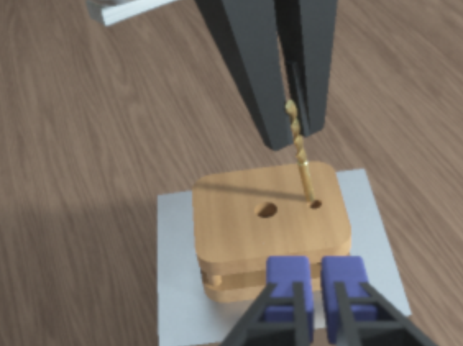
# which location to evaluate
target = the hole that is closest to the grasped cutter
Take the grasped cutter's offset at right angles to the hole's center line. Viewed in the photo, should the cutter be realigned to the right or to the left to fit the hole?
Right
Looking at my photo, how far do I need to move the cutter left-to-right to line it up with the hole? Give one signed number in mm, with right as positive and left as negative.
+1.7 mm
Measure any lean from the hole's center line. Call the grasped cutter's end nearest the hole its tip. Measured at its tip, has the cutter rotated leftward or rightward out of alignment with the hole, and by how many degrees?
Rightward, 5°
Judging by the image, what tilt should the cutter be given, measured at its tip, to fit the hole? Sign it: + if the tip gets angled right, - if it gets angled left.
-5°
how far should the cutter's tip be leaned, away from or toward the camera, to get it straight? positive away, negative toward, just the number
-20°
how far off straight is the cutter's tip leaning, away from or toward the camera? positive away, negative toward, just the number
+20°
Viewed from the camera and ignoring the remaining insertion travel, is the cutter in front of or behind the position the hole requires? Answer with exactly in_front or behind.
behind
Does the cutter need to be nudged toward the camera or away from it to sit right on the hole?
Toward it
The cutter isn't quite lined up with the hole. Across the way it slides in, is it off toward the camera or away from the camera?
away
